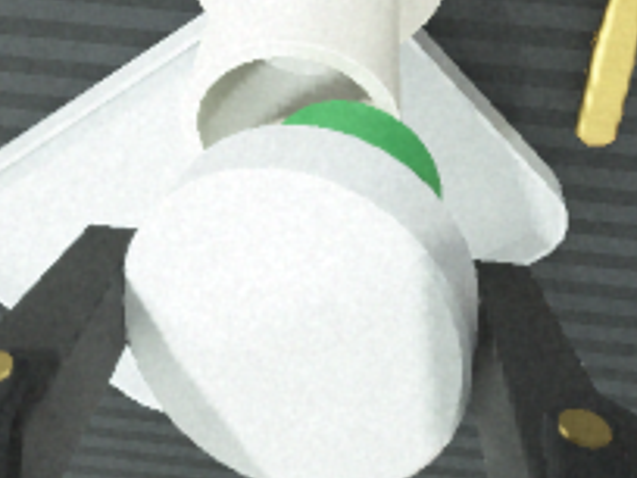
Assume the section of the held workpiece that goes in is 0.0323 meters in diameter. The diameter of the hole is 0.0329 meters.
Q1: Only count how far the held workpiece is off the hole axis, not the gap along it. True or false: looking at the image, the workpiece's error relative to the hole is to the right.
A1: True

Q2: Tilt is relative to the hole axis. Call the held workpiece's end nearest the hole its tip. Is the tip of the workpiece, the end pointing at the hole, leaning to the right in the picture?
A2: Yes

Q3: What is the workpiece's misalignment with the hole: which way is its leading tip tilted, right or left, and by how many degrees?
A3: Right, 12 degrees

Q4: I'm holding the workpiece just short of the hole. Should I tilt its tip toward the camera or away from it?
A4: Toward the camera.
